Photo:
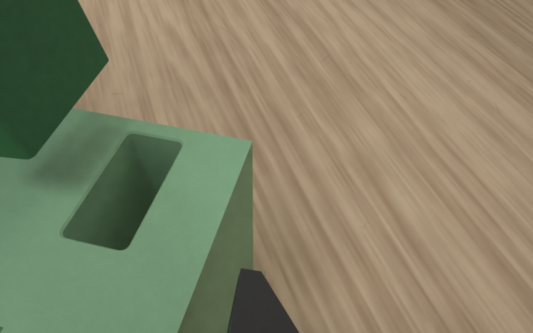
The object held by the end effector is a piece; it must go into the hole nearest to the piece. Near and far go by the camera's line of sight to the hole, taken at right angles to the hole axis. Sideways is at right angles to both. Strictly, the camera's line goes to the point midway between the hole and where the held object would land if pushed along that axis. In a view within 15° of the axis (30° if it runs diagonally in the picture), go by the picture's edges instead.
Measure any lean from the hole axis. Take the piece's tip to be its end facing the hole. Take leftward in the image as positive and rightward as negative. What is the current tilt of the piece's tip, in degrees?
-11°
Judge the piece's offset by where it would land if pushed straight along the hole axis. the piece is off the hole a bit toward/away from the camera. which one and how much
away, 20.9 mm
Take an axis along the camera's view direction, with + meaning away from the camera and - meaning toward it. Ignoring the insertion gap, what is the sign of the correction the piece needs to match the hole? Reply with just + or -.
-
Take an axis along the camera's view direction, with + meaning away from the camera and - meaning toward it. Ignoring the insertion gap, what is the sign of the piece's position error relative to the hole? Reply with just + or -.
+
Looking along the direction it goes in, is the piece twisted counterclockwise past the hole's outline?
No.
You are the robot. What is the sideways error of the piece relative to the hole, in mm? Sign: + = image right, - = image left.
-12.3 mm
